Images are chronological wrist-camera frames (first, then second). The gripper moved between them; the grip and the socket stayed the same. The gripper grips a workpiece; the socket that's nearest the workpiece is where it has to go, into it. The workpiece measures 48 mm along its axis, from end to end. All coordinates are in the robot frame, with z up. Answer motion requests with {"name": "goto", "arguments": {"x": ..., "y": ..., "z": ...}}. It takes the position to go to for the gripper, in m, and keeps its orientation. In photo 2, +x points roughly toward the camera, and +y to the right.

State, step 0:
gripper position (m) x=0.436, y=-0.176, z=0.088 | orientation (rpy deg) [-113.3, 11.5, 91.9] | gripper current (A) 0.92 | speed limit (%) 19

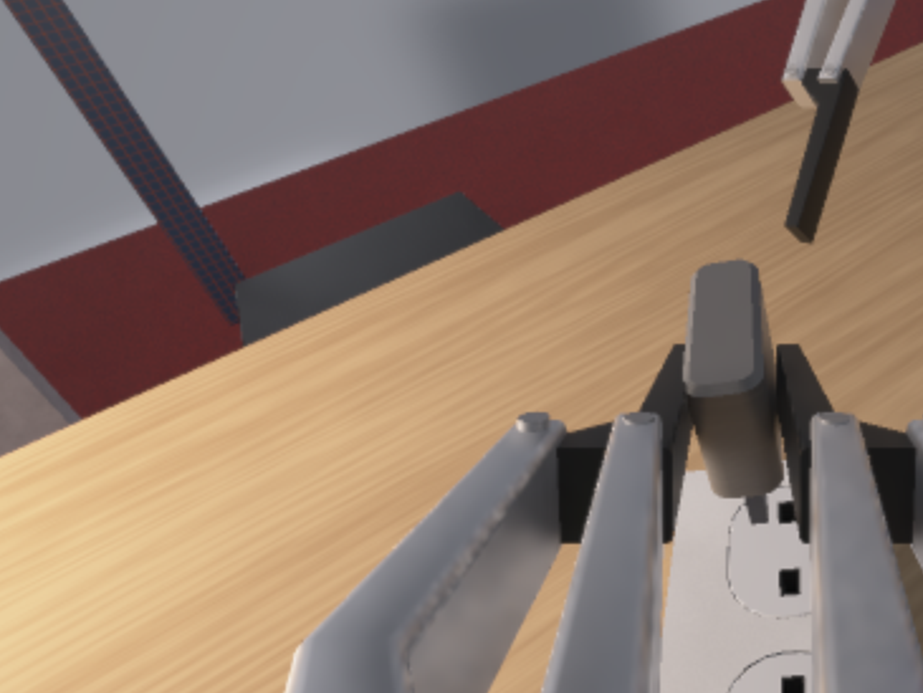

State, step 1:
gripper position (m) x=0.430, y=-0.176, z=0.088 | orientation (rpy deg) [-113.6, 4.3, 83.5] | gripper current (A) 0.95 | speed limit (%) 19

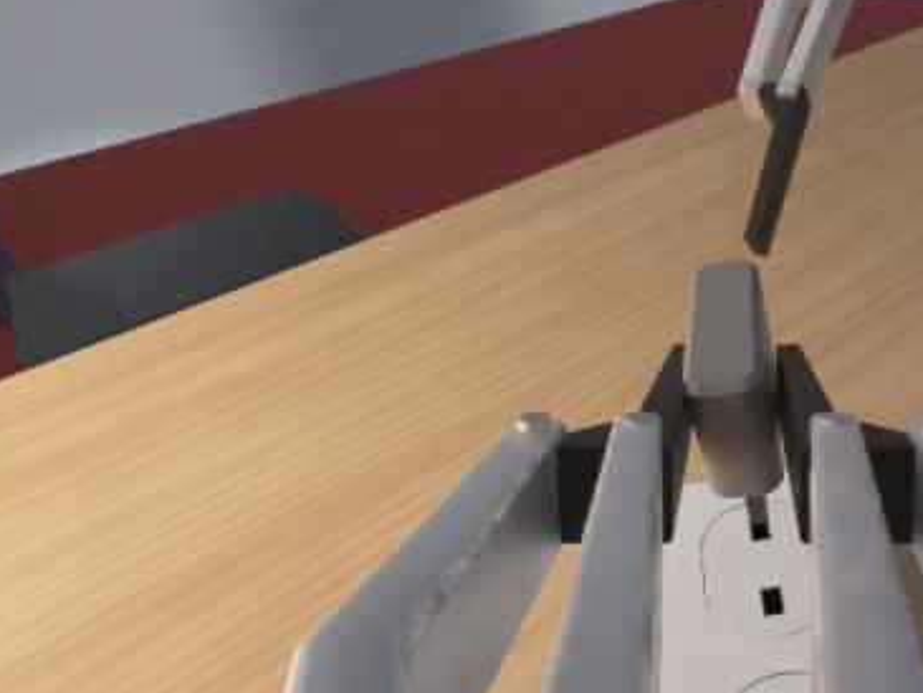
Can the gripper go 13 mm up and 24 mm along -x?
{"name": "goto", "arguments": {"x": 0.406, "y": -0.176, "z": 0.101}}

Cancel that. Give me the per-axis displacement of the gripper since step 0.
x=-0.006, y=0.000, z=0.000

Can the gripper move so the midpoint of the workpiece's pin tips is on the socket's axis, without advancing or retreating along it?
{"name": "goto", "arguments": {"x": 0.430, "y": -0.176, "z": 0.088}}
